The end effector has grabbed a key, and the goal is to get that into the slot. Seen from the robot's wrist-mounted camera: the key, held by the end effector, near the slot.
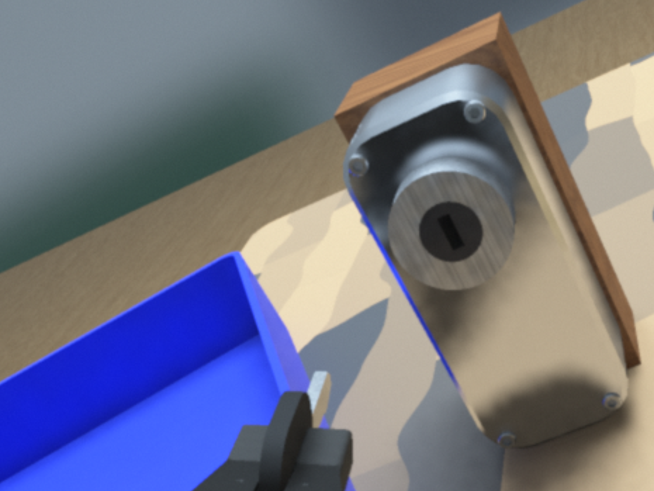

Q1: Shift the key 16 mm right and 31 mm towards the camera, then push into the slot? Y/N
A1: No. Twist the key 27.4° counterclockwise, as seen from its rear end. Then make that move, and guide it straight in.
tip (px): [324, 380]
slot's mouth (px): [450, 232]
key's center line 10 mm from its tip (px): [315, 405]
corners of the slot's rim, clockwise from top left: [436, 218], [448, 213], [465, 245], [453, 250]
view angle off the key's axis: 31.8°

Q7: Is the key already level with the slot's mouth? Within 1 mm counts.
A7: no
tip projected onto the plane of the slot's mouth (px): [340, 335]
